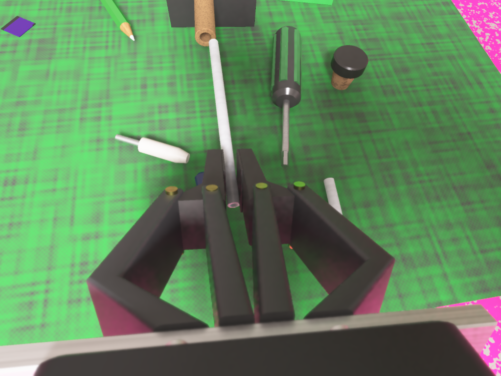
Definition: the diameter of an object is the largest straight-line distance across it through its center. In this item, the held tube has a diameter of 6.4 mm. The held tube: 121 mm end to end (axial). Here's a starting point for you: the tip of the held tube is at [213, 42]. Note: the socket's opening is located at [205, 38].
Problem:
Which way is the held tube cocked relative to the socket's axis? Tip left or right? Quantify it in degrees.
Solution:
Left, 2°
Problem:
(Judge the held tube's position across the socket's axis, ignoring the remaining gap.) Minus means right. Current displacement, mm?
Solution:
-5.2 mm
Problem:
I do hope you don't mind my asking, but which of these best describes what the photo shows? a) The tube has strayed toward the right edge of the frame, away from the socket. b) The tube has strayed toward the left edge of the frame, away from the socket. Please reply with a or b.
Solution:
a
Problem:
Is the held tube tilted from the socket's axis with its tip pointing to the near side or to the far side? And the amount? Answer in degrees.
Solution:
Far side, 1°
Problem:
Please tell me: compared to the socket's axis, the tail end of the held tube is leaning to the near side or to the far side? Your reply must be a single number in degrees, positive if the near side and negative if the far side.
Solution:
1
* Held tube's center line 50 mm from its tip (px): [220, 98]
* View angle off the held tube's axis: 38°
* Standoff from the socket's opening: 4.0 mm
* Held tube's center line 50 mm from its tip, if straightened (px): [216, 100]
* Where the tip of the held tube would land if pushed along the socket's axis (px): [213, 38]
